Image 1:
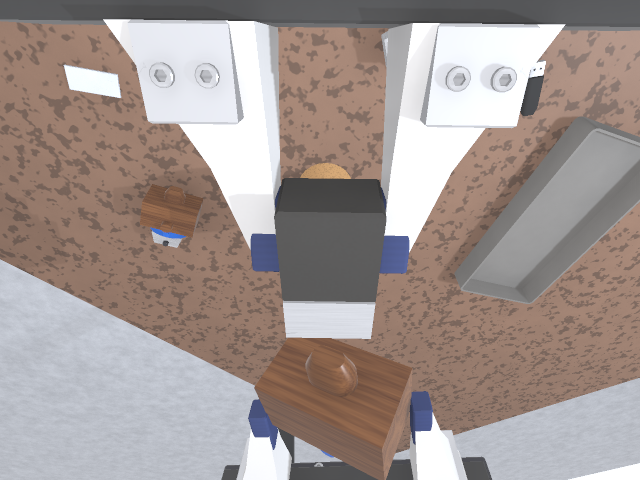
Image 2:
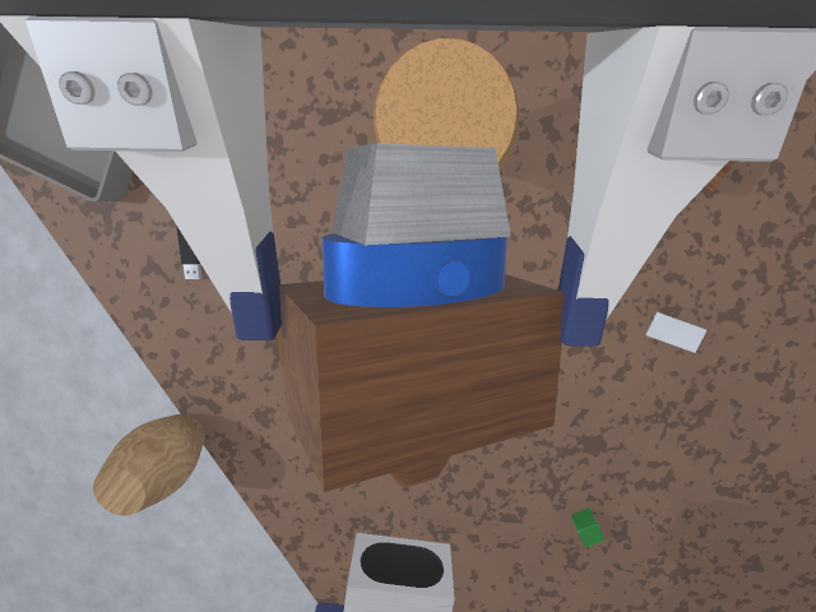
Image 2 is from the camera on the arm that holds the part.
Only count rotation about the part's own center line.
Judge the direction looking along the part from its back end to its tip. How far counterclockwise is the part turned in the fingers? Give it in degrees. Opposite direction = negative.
27
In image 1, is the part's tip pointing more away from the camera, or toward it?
Toward
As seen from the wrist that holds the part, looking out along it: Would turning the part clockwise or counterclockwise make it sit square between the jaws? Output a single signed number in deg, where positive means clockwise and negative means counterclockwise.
27
